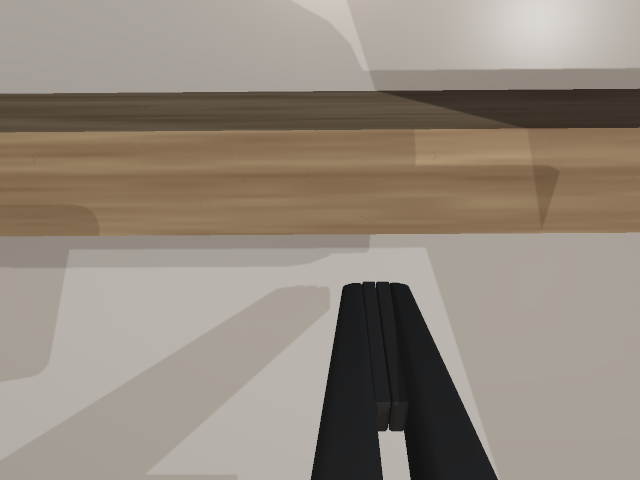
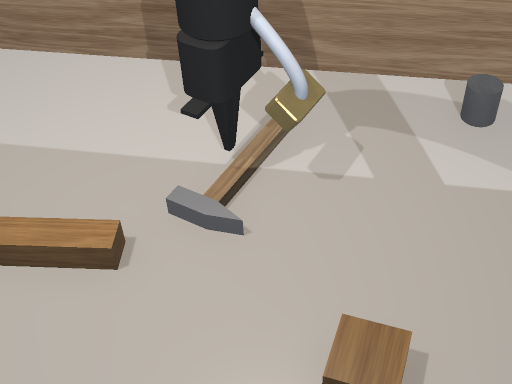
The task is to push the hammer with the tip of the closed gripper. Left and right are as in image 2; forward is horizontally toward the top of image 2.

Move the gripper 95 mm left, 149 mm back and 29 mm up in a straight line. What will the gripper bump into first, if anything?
Nothing
